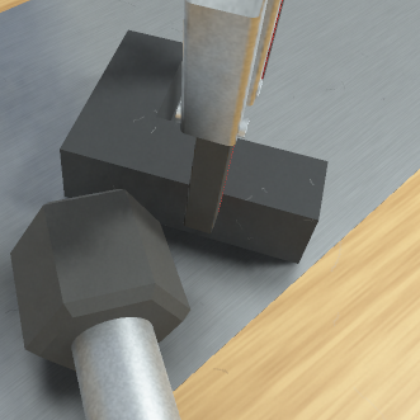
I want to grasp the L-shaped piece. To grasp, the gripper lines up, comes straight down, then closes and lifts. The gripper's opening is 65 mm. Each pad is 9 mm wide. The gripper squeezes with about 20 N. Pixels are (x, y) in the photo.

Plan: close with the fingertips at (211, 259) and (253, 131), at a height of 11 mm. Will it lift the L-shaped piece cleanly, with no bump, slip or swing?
Yes
